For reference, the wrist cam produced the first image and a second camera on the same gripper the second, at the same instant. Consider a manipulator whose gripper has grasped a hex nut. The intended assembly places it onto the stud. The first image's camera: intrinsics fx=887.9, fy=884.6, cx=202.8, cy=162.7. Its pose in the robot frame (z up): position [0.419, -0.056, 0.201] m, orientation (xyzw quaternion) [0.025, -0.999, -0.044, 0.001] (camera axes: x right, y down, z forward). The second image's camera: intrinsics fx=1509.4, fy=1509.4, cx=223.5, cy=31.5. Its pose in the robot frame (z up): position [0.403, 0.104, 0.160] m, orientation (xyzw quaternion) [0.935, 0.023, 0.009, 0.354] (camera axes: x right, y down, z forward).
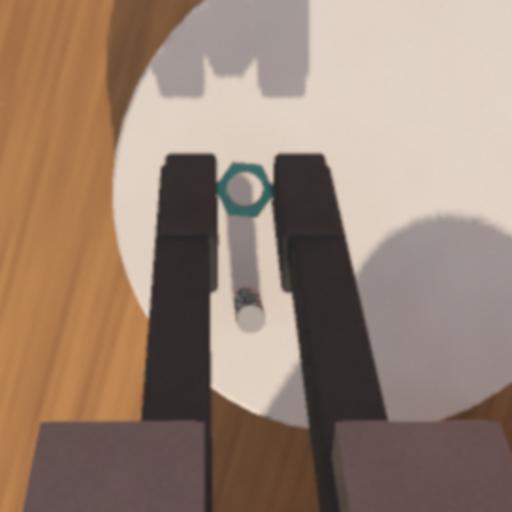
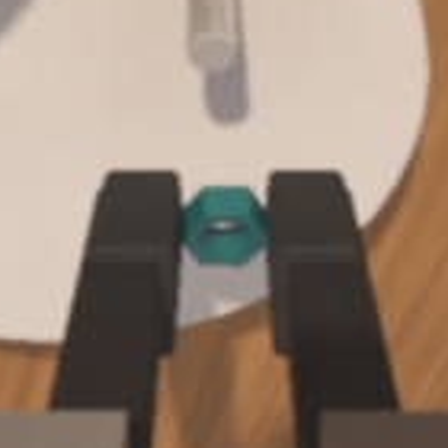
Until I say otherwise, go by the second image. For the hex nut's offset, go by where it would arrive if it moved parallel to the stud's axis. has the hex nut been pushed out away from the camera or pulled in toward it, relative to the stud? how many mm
pushed out away from the camera, 25.5 mm
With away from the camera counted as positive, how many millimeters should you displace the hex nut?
-25.5 mm
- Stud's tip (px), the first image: x=250, y=319
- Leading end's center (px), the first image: x=244, y=187
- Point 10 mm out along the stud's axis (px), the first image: x=253, y=334
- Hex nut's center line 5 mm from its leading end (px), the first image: x=244, y=190
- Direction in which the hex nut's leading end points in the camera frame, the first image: [0.05, -0.07, 1.00]
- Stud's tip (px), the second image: x=211, y=54
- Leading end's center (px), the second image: x=223, y=209
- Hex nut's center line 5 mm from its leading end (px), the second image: x=225, y=240
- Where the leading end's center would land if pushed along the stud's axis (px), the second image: x=223, y=206
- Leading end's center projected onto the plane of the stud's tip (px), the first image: x=244, y=187
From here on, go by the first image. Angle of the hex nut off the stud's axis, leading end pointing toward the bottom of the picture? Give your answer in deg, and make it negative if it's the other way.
1.2
